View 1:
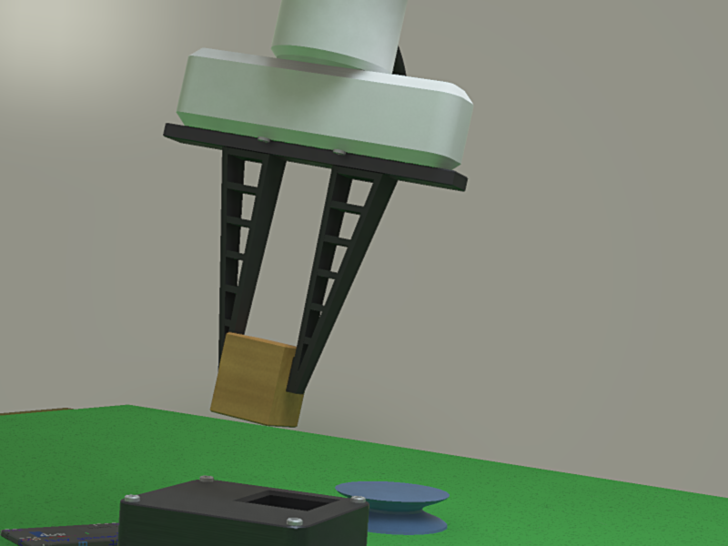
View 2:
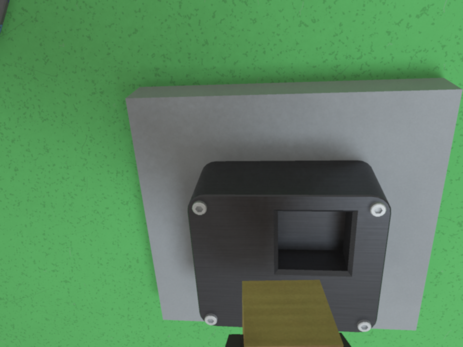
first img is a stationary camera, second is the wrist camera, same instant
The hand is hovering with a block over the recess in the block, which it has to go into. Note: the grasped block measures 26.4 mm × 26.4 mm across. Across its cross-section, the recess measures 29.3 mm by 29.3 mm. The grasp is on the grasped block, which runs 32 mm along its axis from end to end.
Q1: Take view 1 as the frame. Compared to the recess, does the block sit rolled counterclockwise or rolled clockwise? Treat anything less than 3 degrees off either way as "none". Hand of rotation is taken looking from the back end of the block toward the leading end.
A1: none

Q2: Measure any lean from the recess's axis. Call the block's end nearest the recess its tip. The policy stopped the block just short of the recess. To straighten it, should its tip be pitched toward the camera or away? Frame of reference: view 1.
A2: Its tip should be pitched away from the camera.

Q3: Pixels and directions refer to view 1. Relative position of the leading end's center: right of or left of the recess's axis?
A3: left

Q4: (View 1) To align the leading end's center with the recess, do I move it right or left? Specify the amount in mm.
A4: 15.4 mm right

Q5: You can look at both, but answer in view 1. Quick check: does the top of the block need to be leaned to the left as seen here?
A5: Yes.

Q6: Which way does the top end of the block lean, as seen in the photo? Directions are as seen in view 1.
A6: Right

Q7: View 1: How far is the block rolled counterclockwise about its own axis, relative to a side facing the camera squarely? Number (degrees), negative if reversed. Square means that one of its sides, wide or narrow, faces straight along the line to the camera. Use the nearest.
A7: -27

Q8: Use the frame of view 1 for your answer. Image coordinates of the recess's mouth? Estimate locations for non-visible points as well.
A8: (287, 500)

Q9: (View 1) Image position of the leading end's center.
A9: (253, 420)

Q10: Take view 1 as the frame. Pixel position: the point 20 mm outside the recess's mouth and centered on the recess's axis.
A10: (290, 450)

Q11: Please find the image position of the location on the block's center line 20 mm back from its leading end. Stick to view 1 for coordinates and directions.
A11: (264, 370)

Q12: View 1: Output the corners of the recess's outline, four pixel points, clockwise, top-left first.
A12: (237, 500), (270, 490), (335, 499), (305, 510)

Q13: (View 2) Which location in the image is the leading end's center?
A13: (279, 311)

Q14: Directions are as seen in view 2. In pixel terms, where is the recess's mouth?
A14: (313, 244)

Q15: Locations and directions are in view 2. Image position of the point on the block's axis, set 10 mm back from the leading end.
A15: (283, 331)

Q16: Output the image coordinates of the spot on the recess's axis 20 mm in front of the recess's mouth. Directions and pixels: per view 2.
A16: (318, 276)

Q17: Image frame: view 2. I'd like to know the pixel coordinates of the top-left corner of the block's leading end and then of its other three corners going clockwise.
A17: (244, 281), (317, 280), (313, 339), (244, 340)

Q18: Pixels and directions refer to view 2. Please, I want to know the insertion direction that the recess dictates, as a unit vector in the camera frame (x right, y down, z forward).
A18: [0.11, -0.44, 0.89]

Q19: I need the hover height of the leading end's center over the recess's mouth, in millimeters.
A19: 31.3

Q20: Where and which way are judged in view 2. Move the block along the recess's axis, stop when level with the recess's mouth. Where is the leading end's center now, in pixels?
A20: (279, 256)

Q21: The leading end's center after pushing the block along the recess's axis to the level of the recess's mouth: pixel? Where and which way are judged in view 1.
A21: (248, 498)

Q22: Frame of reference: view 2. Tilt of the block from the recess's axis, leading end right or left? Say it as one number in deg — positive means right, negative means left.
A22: -7

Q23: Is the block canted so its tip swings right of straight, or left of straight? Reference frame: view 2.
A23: Left
